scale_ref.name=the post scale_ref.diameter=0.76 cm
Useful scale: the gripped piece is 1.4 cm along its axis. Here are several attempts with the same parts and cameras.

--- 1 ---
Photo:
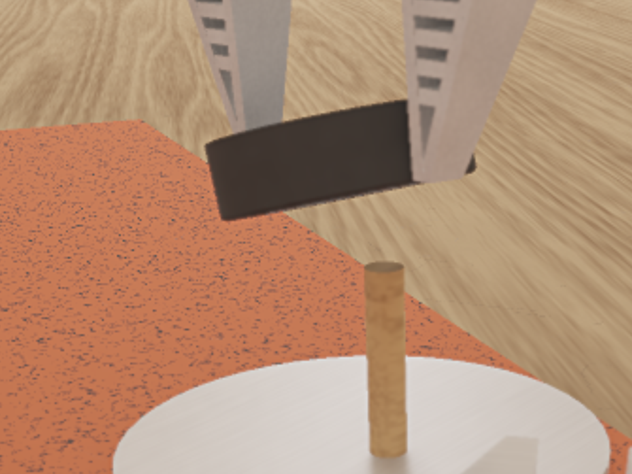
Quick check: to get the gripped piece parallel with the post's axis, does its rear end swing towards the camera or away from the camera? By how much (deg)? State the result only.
14° towards
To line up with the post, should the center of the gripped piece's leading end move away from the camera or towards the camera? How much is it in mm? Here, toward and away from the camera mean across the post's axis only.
4.7 mm towards
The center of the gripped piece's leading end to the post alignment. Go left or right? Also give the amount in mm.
5.8 mm right

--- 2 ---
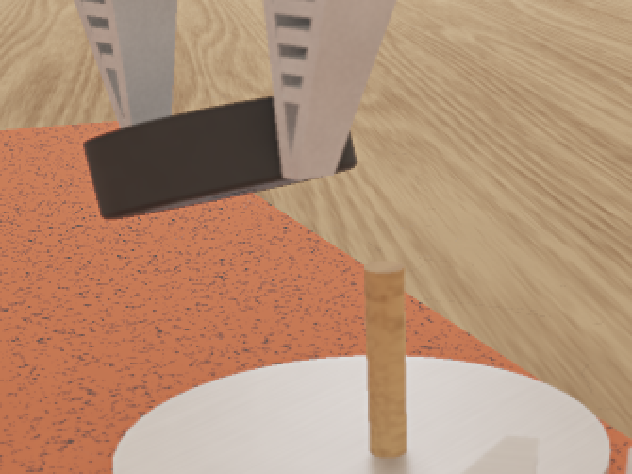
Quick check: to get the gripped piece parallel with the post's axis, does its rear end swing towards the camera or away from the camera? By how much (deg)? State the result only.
14° towards
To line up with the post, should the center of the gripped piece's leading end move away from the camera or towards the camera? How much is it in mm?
10.1 mm towards
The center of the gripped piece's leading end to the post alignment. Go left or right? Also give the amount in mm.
27.5 mm right

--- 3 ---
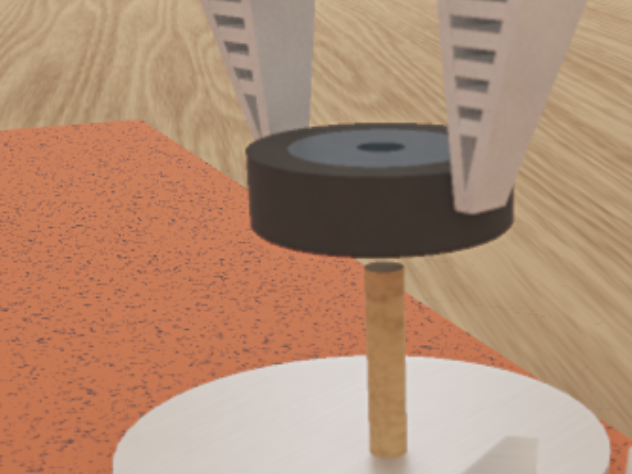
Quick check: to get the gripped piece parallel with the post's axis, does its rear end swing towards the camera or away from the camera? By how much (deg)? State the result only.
0°
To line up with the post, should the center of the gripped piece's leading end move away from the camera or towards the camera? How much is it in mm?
0.0 mm
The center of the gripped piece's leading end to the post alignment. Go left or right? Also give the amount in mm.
0.0 mm

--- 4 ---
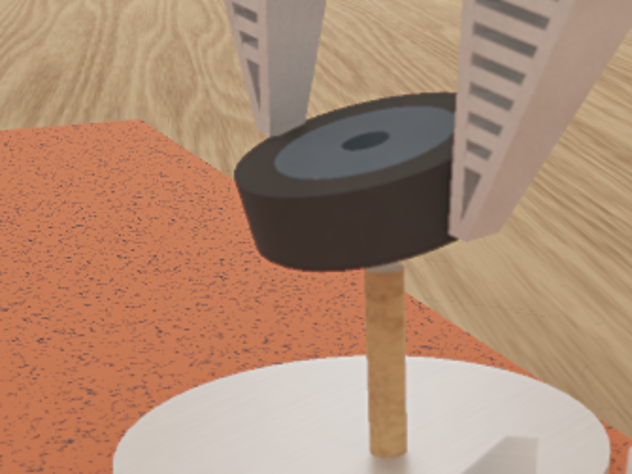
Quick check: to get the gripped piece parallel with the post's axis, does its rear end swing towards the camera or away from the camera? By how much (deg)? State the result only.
7° away
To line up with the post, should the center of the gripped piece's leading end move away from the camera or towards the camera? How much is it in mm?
1.8 mm away
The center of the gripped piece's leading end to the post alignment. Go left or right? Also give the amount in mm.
0.5 mm left

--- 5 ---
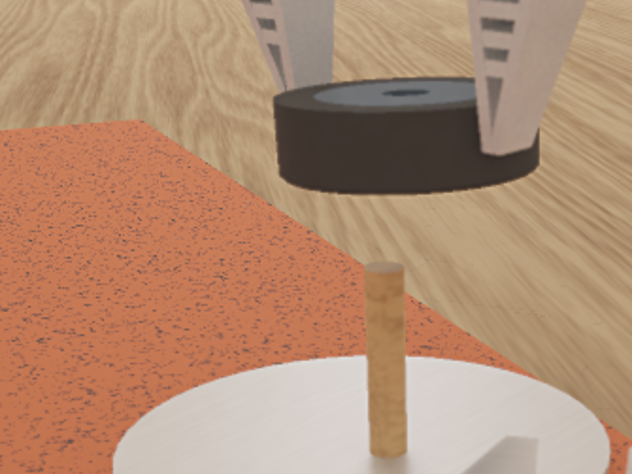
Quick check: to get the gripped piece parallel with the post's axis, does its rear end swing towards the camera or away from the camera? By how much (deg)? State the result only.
2° towards
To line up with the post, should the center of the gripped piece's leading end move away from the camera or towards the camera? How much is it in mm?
4.8 mm towards
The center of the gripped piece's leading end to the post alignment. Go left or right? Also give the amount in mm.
5.2 mm left
